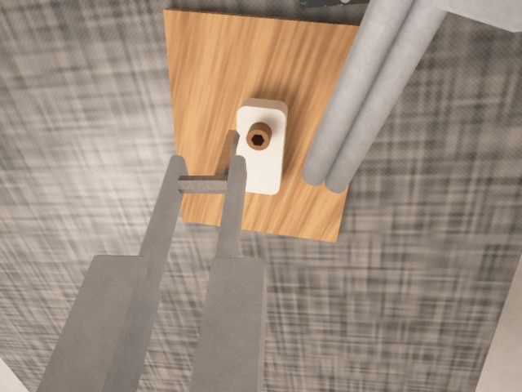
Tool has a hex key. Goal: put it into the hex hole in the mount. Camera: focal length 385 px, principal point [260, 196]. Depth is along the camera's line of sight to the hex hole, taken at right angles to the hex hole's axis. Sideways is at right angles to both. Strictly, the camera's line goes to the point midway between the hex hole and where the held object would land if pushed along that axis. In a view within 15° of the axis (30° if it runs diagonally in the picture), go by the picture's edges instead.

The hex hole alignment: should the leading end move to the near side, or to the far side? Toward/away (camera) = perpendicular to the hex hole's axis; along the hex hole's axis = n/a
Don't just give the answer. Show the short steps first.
Leading end at [232, 135], hex hole at [257, 140]
Gap along the axis ≈ 11.7 mm
Pushed straight in, it lands at [237, 125]
Its miss has a component of 5.3 px to the near side
Scale that way ≈ 1.68 px/mm
Offset = 5.3 / 1.68 = 3.2 mm
Final answer: Far side
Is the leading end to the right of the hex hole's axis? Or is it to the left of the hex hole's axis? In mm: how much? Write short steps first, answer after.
Leading end at [232, 135], hex hole at [257, 140]
Gap along the axis ≈ 11.7 mm
Pushed straight in, it lands at [237, 125]
Its miss has a component of 24.3 px left
Scale that way ≈ 1.89 px/mm
Offset = 24.3 / 1.89 = 12.9 mm
Final answer: Left, 12.9 mm
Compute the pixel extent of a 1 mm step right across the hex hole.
1.9
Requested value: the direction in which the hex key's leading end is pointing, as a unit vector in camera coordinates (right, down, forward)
[0.07, -0.57, 0.82]
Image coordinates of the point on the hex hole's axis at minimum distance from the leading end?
[254, 150]
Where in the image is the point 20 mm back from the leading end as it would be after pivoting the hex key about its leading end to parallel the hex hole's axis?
[223, 154]
